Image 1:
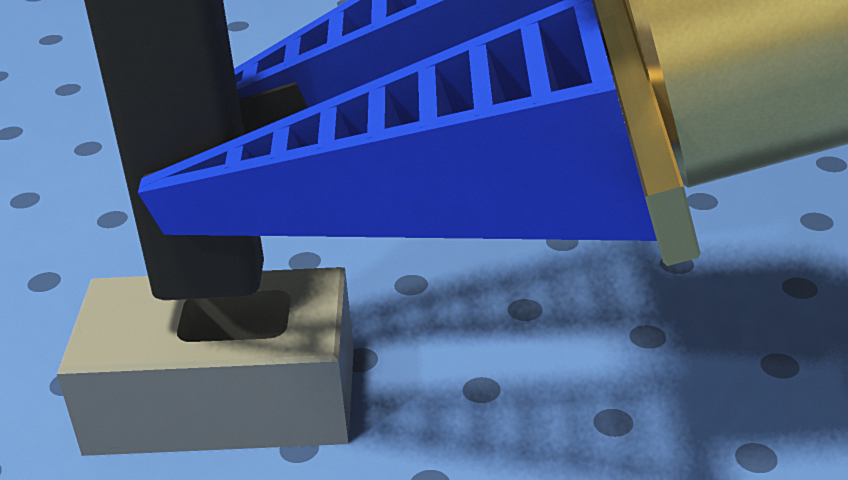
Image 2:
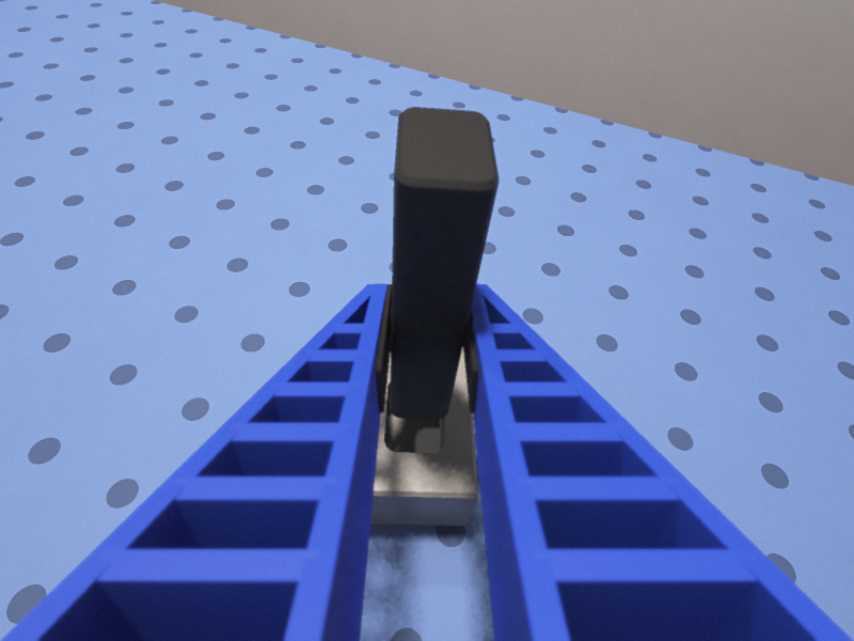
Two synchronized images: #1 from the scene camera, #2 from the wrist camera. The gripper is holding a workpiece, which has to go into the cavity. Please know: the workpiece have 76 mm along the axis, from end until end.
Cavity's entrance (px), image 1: (234, 315)
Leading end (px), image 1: (209, 278)
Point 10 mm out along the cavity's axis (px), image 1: (228, 280)
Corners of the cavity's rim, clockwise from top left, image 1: (186, 294), (292, 289), (285, 337), (174, 342)
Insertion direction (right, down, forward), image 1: [0.05, 0.81, 0.58]
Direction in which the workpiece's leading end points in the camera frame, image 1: [0.05, 0.81, 0.58]
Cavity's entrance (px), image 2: (415, 413)
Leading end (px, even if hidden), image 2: (419, 383)
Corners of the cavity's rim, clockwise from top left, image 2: (388, 376), (443, 379), (445, 453), (383, 451)
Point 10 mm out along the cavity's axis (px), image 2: (417, 396)
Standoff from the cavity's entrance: 10.4 mm
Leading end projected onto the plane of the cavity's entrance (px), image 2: (417, 400)
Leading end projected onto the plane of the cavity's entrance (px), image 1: (216, 314)

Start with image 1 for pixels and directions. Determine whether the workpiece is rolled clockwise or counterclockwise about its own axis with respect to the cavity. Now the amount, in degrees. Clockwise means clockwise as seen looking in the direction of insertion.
0°

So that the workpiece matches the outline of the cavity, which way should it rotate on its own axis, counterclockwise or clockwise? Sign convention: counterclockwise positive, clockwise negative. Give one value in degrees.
0

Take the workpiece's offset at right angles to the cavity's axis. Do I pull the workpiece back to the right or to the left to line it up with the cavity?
right

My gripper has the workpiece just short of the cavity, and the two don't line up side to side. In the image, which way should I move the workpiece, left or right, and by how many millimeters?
Right, 4.0 mm

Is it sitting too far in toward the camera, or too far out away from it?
Too far out away from it

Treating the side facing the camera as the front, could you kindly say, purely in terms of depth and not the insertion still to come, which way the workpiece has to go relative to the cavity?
Toward the front
